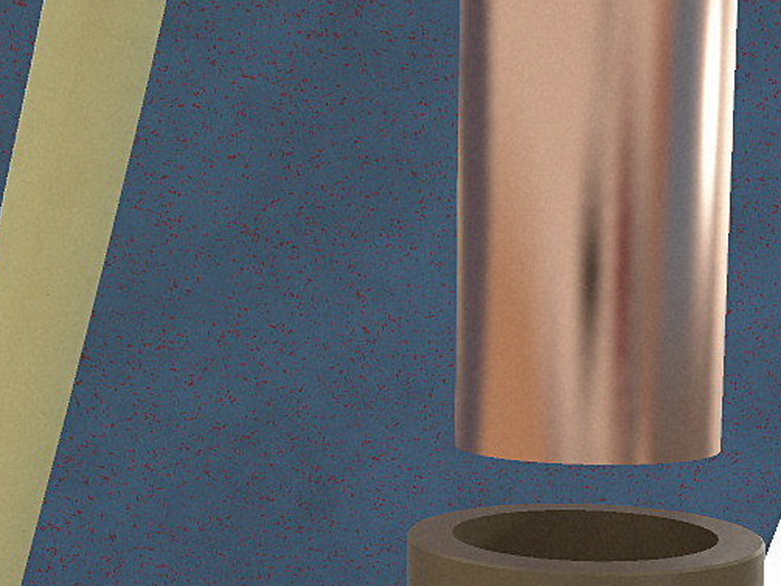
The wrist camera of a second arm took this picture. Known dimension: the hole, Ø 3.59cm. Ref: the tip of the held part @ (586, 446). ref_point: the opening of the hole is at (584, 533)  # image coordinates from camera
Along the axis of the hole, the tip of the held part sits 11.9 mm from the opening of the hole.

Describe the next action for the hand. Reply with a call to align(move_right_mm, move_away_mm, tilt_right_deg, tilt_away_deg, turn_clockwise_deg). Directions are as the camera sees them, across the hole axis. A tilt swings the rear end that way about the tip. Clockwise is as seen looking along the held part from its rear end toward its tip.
align(0.0, 0.0, 0, 0, 0)
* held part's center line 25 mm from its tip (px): (590, 257)
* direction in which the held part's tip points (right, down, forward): [-0.01, 0.99, 0.13]
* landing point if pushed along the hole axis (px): (584, 533)
